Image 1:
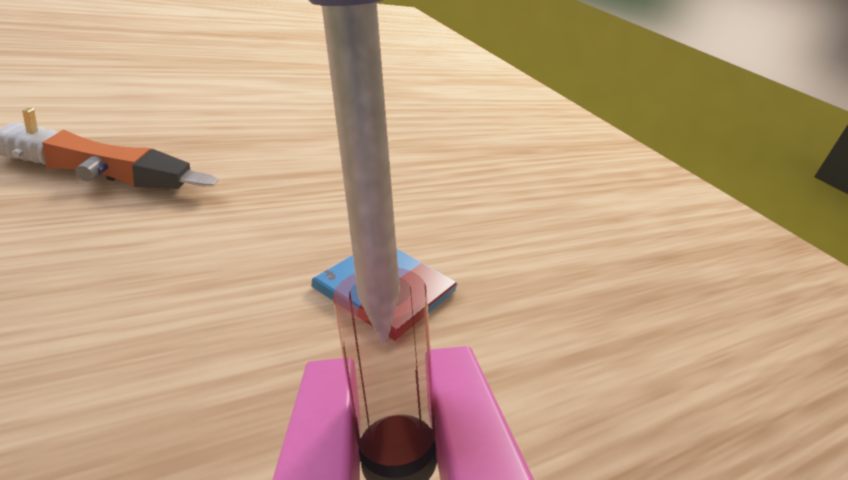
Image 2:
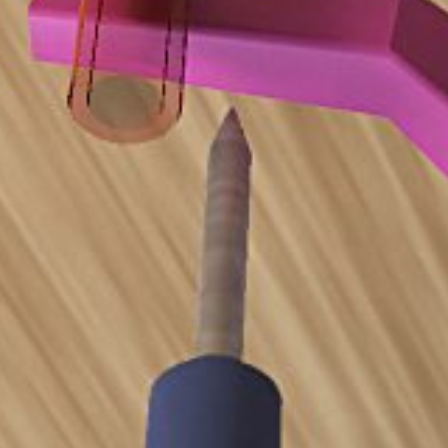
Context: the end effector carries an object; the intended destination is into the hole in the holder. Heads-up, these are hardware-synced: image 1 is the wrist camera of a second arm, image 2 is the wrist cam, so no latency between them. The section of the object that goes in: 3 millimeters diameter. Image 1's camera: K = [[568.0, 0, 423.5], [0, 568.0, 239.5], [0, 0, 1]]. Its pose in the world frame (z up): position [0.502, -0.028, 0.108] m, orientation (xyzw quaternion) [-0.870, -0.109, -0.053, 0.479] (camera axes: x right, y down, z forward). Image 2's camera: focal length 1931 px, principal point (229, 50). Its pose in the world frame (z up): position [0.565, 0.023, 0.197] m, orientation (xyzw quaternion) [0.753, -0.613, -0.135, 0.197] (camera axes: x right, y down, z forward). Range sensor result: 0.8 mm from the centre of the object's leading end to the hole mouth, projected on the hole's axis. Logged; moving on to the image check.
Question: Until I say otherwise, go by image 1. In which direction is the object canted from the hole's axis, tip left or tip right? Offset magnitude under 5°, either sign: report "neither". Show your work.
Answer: Tip at (384, 341)
20 mm back along its center line: (356, 74)
If it were straight, that would be at (353, 75)
The difference has a component of 3.5 px right
At about 17.28 px/mm, that's 3.5 / 17.28 = 0.2 mm
Its rear end leans asin(0.2 / 20) = 1° that way, so its tip points left
=> neither
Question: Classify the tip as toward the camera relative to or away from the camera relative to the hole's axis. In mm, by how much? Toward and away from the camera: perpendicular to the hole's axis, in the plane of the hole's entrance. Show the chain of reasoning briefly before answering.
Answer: Image 1: tip at (384, 341), hole at (380, 291)
Image 2: tip at (232, 109), hole at (125, 103)
Let g be the gap along the axis, d the offset away from image 1's camera, and s the offset to the right in image 1
s ≈ -0.1 mm
In image 1 it looks -3.8 mm out along the axis: 0.82 g + 0.57 d = -3.8
In image 2 it looks 7.6 mm across the axis (right is positive): -0.99 d - 0.17 s = 7.6
Solving: g = 0.7 mm, d = -7.7 mm
=> Toward, 7.7 mm
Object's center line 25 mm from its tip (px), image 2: (216, 388)
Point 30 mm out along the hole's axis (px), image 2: (88, 447)
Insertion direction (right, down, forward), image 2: [0.03, -0.66, 0.75]
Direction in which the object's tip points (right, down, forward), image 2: [0.04, -0.66, 0.75]
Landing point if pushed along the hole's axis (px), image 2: (232, 102)
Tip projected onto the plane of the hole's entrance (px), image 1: (384, 349)
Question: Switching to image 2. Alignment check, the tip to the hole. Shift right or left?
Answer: Left
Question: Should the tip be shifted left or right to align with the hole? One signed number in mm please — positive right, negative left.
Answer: -7.6
